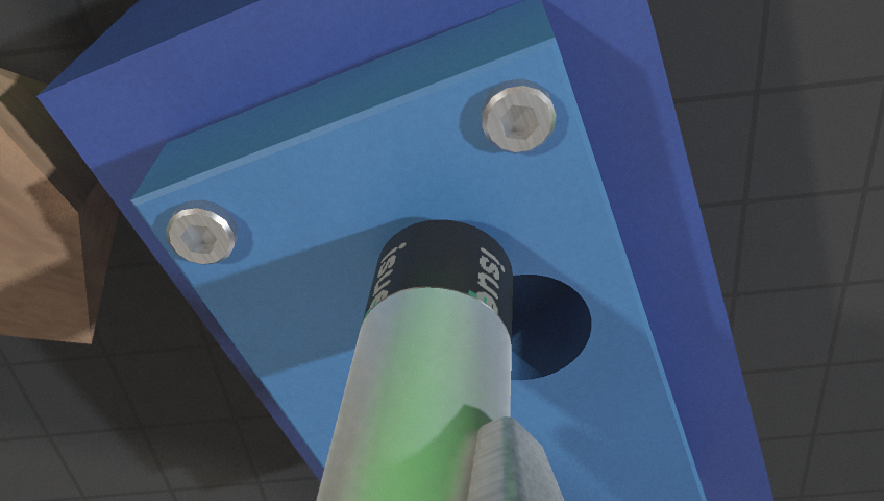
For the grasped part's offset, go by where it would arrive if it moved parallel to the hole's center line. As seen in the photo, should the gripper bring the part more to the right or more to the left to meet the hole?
It should bring it more to the right.
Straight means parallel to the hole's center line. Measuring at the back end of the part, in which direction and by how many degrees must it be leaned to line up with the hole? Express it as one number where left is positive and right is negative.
-5°
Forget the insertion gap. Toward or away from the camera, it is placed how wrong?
Too much toward the camera
